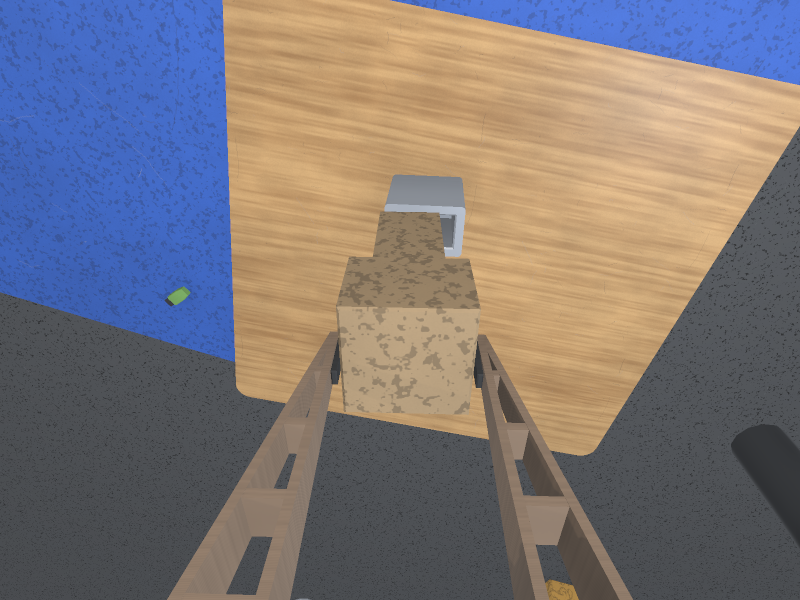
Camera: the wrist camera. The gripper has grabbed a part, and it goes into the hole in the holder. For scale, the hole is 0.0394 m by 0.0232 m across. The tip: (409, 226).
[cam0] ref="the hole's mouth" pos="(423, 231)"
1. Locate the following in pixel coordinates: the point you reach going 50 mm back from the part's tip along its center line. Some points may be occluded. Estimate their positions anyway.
(408, 263)
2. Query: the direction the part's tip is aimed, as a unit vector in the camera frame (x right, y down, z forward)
[0.02, -0.52, 0.85]
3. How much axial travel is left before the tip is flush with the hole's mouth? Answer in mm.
21.8 mm
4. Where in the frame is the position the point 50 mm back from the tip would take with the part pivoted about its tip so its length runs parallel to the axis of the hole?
(403, 266)
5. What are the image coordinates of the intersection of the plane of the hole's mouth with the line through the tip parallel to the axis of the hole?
(411, 212)
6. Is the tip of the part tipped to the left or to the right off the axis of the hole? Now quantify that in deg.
Left, 2.8 degrees
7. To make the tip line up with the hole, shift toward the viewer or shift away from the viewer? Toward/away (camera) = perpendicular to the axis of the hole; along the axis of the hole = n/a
Away
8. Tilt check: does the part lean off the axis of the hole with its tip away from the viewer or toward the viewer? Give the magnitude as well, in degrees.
Away, 2.3 degrees
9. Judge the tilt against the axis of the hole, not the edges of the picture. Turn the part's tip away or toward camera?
toward
